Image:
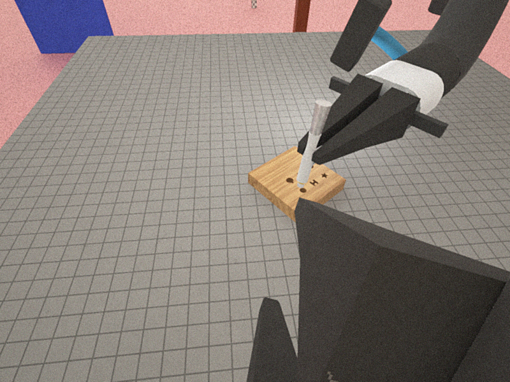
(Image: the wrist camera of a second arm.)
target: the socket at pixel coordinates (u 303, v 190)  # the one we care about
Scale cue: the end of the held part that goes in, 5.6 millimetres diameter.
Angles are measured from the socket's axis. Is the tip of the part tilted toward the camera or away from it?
toward
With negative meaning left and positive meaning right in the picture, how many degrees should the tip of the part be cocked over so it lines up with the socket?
4°
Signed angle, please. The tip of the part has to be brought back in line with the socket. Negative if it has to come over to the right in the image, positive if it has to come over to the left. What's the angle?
-4°
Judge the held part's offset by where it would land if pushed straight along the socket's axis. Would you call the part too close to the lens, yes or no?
Yes
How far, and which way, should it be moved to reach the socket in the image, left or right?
3 mm right
